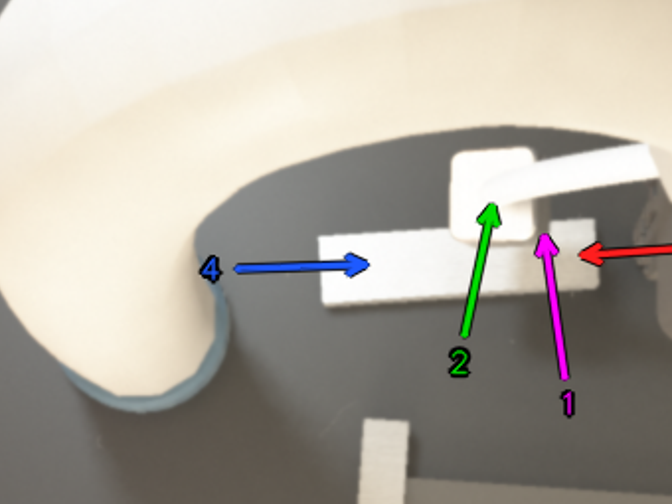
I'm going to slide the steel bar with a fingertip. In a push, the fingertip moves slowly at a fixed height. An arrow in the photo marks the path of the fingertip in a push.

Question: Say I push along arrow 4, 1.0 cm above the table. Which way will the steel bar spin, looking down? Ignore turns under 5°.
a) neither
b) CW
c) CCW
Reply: a
